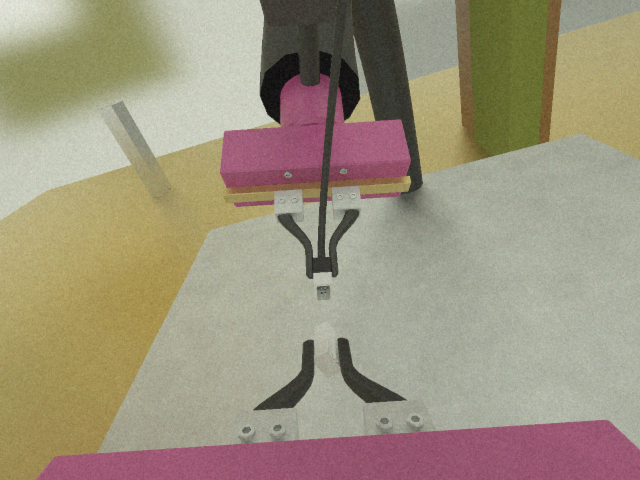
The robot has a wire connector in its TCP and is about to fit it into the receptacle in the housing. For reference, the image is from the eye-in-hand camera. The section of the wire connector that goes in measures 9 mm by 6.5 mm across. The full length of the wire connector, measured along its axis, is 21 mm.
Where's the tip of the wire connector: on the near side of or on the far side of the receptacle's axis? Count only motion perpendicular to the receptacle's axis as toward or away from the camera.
Near side
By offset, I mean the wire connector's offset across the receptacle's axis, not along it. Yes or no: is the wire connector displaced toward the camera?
Yes
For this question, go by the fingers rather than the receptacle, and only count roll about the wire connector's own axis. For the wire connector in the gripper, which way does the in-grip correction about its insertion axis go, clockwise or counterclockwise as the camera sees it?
clockwise
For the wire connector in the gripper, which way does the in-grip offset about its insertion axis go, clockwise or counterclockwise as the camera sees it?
counterclockwise
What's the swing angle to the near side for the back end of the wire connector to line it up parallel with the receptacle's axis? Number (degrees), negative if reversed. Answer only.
-12
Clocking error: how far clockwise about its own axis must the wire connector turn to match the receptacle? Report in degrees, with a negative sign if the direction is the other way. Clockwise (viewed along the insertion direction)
31
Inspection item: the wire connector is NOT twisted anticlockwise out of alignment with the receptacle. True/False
False
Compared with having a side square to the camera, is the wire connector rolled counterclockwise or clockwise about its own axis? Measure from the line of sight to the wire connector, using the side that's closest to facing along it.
Counterclockwise
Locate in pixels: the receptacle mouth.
x=323, y=293
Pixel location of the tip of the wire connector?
x=326, y=331
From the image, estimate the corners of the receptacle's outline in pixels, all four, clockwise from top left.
x=316, y=286, x=330, y=285, x=330, y=299, x=317, y=300
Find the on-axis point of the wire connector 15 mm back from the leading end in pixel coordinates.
x=326, y=354
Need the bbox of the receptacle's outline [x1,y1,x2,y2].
[316, 285, 330, 300]
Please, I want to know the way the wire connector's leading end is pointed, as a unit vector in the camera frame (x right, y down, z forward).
[-0.01, -0.35, 0.94]
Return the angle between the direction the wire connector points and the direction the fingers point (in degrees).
4 degrees
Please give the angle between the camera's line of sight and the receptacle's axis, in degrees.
41 degrees
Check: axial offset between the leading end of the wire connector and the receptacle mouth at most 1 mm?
No
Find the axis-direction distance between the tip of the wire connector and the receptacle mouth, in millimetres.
29.7 mm
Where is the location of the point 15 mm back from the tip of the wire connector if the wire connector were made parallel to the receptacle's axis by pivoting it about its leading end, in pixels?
x=328, y=359
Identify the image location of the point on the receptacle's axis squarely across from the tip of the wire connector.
x=326, y=337
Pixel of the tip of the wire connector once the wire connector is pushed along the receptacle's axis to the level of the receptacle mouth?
x=323, y=287
